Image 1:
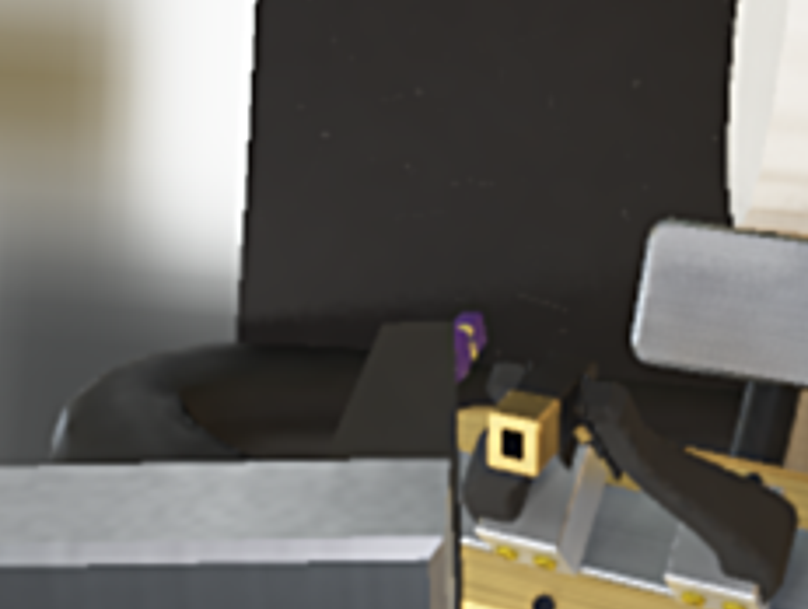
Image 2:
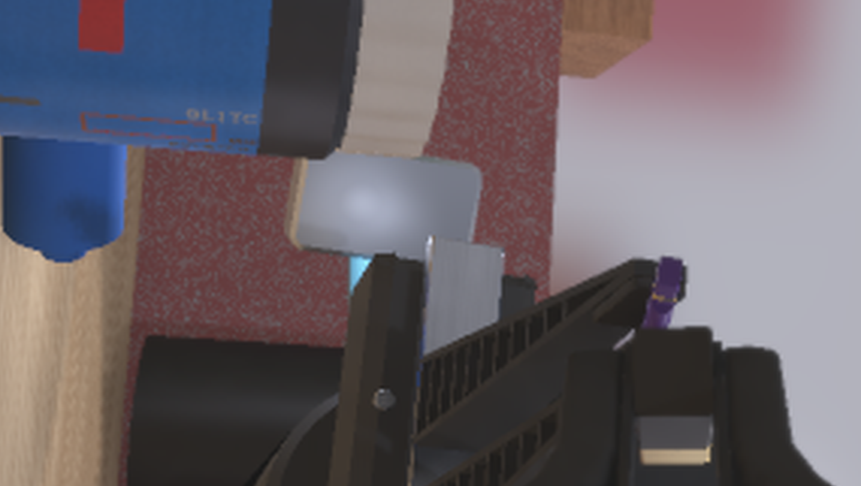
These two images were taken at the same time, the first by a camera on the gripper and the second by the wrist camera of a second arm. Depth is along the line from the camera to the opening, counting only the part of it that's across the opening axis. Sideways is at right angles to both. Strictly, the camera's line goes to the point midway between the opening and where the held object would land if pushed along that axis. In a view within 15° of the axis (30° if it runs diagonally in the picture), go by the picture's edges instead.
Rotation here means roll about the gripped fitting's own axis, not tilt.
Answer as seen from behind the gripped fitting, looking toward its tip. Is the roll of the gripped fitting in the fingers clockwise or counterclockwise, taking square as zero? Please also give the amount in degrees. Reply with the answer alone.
counterclockwise, 8°
